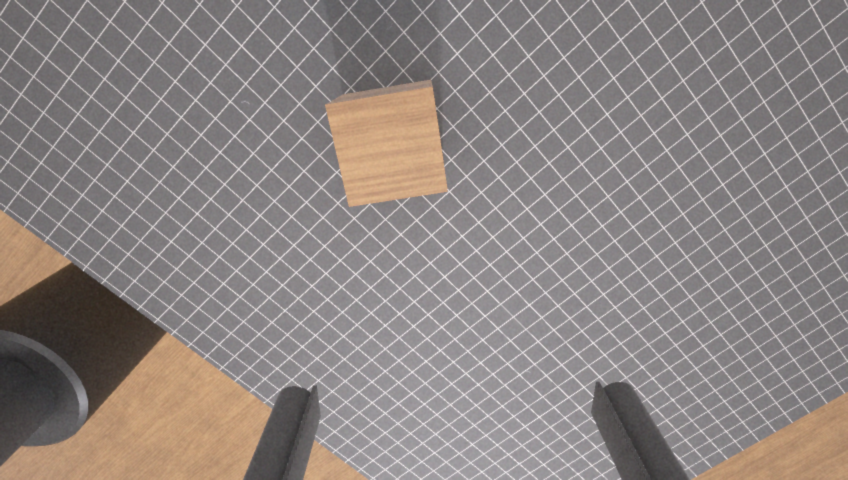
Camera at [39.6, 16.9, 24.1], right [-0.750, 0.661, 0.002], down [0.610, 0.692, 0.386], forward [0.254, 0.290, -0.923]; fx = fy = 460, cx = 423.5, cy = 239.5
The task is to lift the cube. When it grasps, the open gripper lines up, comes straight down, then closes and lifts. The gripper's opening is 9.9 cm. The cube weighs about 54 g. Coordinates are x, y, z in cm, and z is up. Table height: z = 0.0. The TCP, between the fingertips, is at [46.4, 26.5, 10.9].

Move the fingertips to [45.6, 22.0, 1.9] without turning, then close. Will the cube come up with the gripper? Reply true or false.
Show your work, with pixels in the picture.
Open fingertips: [302, 215] and [496, 212]
Their height above the table: 1.9 cm
Way in: clear.
Between the pads: nothing. They close 0.6 cm to the side of it.
Answer: false

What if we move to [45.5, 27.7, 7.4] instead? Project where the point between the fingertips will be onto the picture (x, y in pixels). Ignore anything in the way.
[484, 347]

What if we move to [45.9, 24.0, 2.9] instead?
[422, 251]
